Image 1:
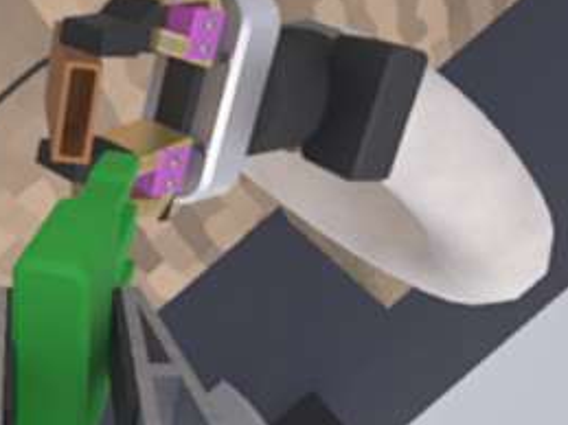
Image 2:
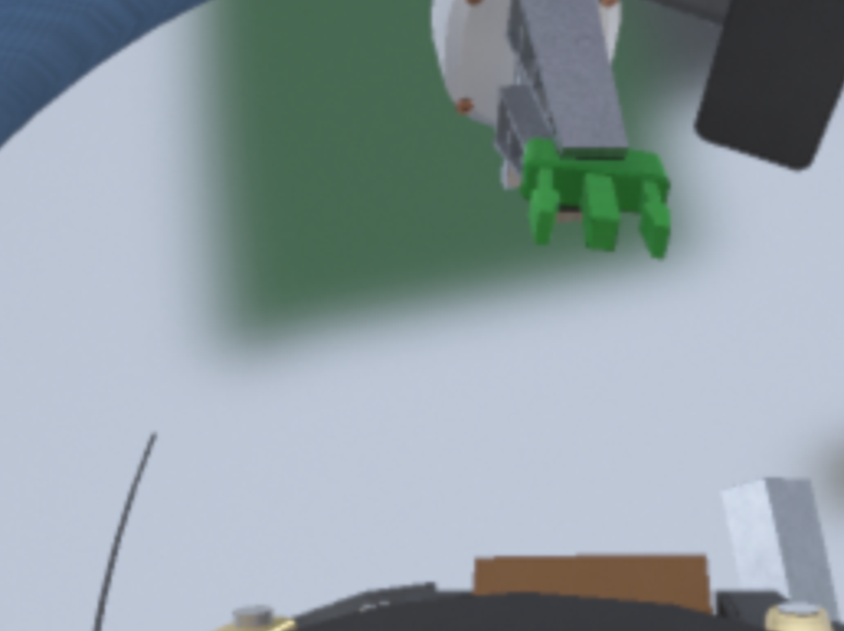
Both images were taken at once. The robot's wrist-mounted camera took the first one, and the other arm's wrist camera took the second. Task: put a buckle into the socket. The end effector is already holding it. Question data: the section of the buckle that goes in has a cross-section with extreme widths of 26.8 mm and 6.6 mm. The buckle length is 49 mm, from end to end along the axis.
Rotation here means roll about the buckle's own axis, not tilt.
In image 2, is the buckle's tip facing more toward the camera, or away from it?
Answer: toward

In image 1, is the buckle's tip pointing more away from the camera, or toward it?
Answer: away
